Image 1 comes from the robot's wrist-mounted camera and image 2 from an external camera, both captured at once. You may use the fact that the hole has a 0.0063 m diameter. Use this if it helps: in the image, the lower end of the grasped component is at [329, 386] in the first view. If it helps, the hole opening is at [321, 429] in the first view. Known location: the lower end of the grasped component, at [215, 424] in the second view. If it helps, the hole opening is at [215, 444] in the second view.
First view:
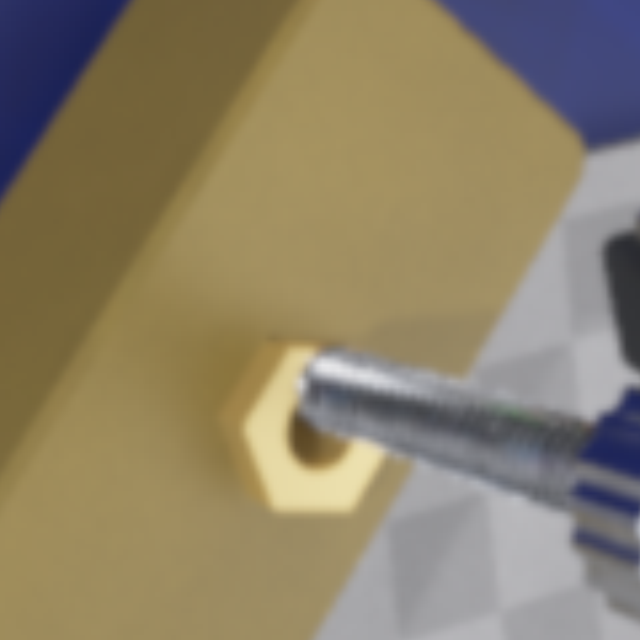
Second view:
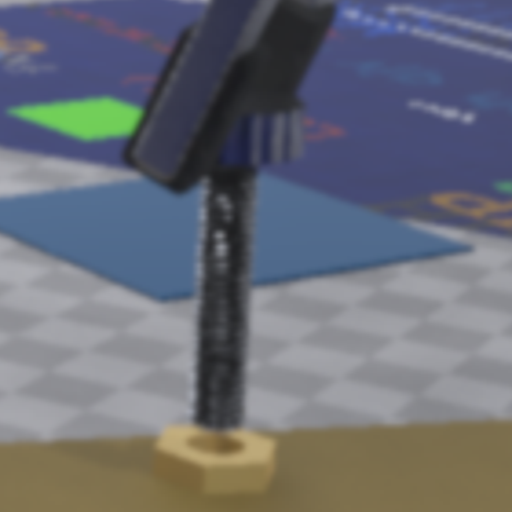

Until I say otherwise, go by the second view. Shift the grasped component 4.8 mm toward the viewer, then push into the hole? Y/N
No. That move goes the wrong way. Shift the grasped component 4.8 mm away from the viewer. Then push it straight in.
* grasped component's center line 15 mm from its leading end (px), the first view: [481, 436]
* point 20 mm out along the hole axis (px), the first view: [523, 502]
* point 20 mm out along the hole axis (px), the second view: [226, 262]
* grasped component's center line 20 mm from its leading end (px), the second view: [226, 238]
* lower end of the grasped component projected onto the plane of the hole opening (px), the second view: [213, 459]
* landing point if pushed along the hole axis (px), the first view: [294, 375]
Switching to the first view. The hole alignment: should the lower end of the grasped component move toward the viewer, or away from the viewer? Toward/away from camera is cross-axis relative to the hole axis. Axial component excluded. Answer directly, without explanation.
away
